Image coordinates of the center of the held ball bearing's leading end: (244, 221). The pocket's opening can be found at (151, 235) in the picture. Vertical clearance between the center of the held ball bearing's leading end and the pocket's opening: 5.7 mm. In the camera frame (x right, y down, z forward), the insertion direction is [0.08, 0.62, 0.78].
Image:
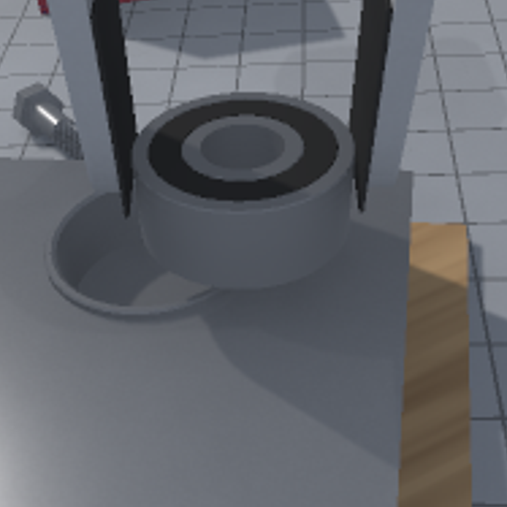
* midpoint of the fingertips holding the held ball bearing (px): (243, 173)
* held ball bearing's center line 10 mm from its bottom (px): (243, 172)
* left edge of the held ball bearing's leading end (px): (142, 232)
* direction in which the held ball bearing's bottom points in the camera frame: [0.04, 0.65, 0.76]
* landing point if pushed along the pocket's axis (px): (246, 246)

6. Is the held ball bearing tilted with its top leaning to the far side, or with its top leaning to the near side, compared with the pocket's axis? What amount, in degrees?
2.3° to the far side

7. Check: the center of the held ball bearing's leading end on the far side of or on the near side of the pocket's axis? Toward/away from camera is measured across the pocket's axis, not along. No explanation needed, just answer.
near side

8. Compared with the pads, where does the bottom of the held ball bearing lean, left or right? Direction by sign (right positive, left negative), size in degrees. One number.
0.7
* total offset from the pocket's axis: 1.87 cm
